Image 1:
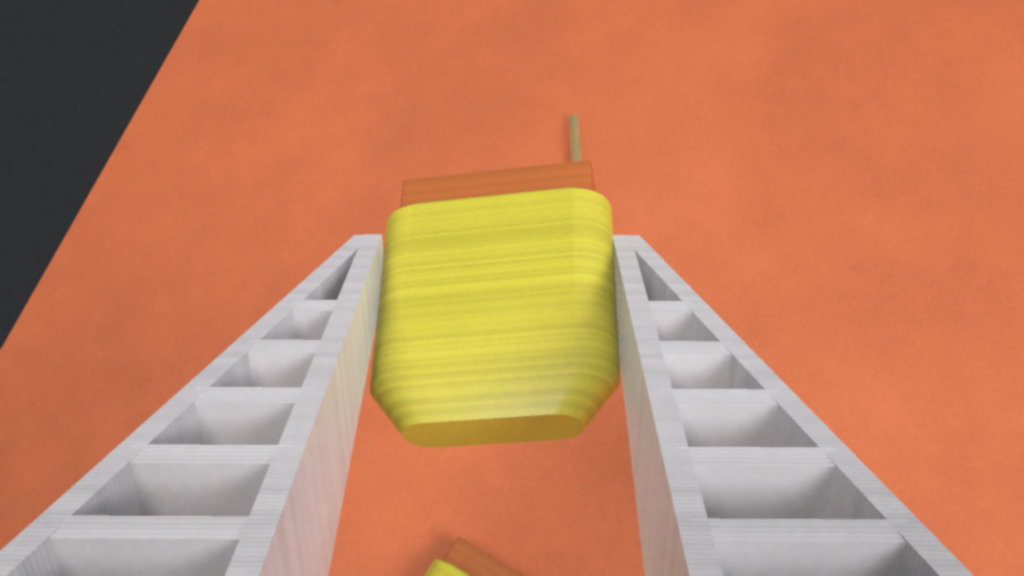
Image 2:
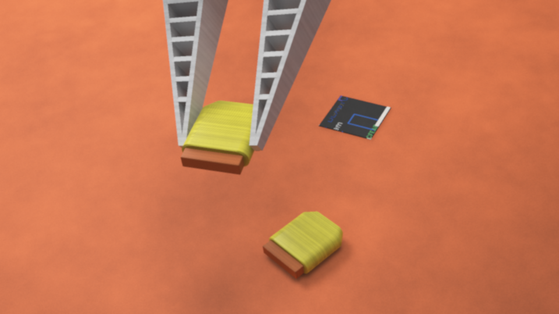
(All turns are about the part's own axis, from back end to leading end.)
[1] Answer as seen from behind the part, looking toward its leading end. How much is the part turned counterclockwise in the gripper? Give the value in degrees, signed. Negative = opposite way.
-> 10
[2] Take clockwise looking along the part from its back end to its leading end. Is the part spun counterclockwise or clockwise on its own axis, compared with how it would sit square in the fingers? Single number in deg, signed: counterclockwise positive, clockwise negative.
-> 10
